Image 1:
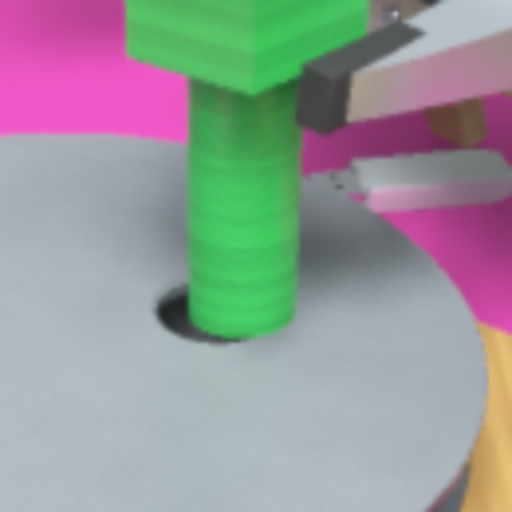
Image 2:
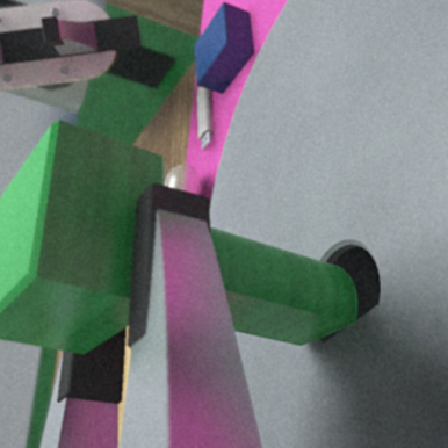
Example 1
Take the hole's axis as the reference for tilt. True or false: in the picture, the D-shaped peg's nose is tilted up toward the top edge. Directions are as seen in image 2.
False
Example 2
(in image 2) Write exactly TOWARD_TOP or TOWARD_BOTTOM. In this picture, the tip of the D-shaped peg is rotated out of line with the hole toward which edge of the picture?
TOWARD_BOTTOM
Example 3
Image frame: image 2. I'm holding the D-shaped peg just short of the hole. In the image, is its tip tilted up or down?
Down
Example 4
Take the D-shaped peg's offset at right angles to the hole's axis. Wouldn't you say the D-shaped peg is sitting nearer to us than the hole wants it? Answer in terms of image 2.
No
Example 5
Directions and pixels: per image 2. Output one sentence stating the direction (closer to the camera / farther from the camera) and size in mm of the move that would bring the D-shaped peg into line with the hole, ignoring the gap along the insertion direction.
Move it 4 mm closer to the camera.
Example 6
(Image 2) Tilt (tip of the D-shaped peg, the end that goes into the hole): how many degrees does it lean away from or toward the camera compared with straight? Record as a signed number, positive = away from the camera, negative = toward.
6°
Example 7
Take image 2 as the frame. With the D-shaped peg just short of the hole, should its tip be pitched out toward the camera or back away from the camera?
Out toward the camera
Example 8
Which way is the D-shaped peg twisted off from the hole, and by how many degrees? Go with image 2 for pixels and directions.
Clockwise, 6°
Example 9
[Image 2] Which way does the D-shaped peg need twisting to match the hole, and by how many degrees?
Counterclockwise, 6°
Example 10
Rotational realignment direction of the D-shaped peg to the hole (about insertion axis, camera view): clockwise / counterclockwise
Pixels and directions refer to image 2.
counterclockwise
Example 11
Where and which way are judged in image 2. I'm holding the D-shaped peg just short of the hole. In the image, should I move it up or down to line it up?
up
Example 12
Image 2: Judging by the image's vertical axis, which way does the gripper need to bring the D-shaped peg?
Up
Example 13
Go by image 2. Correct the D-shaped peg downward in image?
No
